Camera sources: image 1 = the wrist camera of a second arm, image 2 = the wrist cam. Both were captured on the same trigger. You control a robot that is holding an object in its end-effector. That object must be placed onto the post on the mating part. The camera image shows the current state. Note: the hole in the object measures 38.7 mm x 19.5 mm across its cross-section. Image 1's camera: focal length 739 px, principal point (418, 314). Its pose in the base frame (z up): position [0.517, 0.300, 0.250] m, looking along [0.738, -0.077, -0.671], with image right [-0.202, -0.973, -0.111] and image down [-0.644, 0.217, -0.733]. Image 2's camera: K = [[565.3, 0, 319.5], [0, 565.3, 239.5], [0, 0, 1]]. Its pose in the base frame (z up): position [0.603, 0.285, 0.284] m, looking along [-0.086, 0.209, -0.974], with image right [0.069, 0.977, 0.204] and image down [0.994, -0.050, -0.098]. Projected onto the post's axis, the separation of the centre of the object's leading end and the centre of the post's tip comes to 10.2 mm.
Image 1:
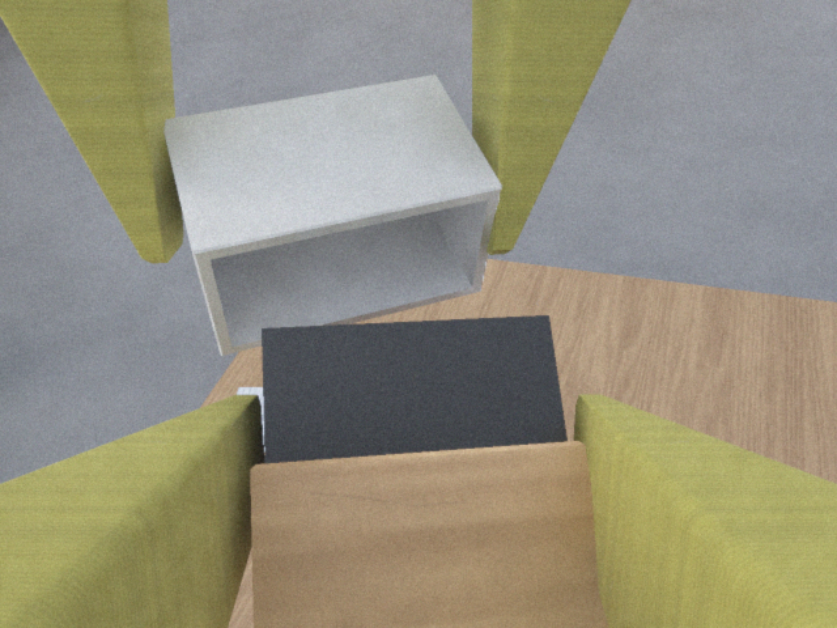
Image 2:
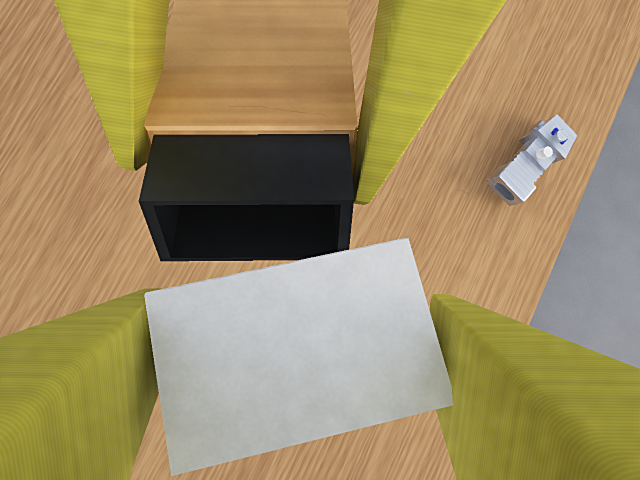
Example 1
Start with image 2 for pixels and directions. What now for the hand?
Swing the object's tail end 14.1° to the left and 19.1° nearer to the camera, pivoting on its leading end. Move the object 6 mm to the left. Then guide it straight on.

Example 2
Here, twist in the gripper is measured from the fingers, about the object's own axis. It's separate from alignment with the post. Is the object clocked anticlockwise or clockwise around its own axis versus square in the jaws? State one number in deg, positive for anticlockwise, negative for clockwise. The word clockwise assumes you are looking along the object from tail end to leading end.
-1.1

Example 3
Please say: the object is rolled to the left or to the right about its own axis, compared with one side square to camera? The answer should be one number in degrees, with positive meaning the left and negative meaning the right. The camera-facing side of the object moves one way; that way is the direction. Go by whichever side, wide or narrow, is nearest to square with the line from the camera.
-2.4
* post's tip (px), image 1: (401, 340)
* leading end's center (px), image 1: (356, 275)
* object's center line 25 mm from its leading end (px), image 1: (312, 163)
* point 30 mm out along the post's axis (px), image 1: (385, 151)
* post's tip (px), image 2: (251, 232)
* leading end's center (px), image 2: (280, 280)
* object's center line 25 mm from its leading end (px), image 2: (312, 424)
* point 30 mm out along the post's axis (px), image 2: (241, 385)
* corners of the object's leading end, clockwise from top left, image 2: (143, 292), (407, 236), (383, 271), (172, 317)
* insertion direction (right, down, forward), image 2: [-0.02, -0.80, 0.60]
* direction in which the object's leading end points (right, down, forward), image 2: [-0.23, -0.93, 0.28]
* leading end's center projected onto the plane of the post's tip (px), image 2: (281, 234)
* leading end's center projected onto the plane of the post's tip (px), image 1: (361, 343)
